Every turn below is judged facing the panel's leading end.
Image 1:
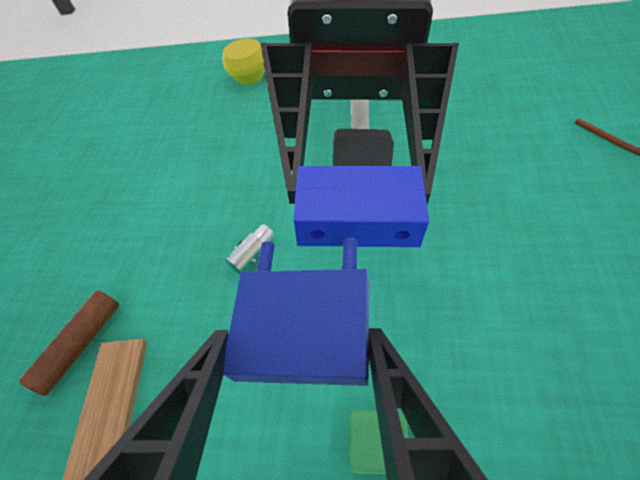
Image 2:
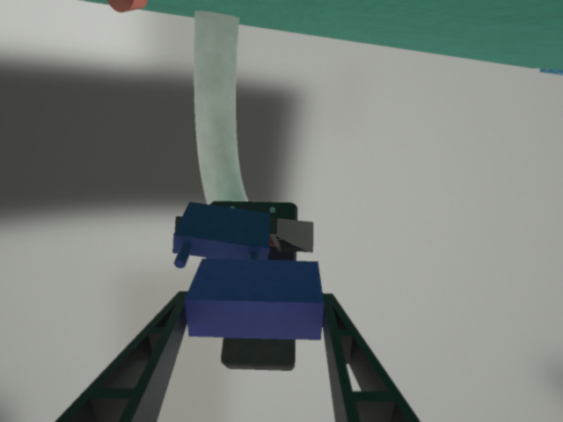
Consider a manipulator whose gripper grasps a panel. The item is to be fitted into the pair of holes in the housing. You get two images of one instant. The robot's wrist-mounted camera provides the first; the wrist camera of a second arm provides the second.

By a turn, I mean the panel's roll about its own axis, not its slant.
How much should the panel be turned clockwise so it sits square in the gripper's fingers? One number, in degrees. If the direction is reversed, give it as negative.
-10
